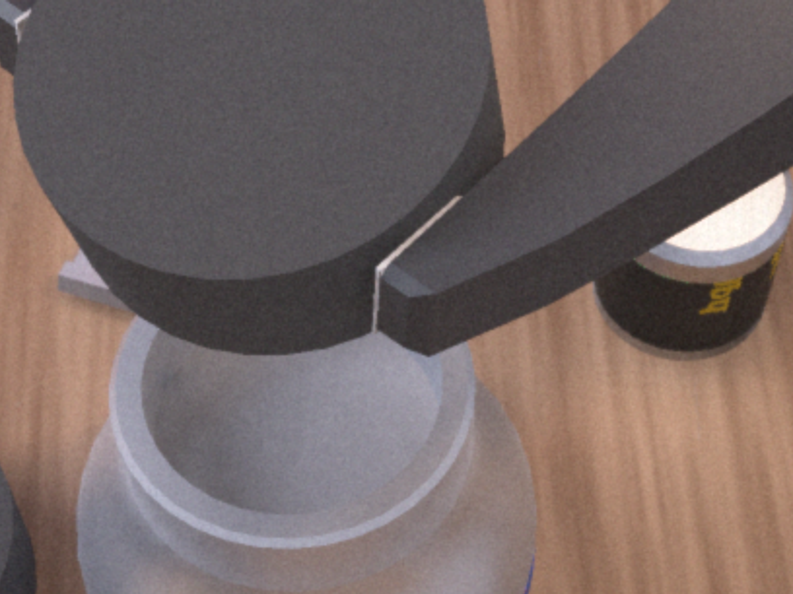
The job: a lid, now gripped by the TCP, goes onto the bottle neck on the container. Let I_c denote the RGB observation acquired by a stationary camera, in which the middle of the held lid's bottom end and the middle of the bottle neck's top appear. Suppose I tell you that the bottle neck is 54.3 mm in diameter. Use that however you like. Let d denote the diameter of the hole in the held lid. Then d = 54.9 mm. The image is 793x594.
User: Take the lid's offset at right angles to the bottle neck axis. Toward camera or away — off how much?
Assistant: 8.2 mm away from the camera.
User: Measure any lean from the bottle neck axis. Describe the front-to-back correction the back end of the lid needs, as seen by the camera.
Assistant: Leaning away from the camera
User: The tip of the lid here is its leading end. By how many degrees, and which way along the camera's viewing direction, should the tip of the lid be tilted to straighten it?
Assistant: 8° toward the camera
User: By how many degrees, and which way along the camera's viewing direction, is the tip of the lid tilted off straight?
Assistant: 8° away from the camera
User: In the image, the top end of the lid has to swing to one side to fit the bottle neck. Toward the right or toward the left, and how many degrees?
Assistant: Toward the right, 8°
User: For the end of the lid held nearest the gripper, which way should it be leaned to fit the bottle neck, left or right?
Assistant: right
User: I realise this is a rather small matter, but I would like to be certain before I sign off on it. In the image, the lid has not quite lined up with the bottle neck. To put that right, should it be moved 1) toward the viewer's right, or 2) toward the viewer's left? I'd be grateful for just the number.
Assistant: 2
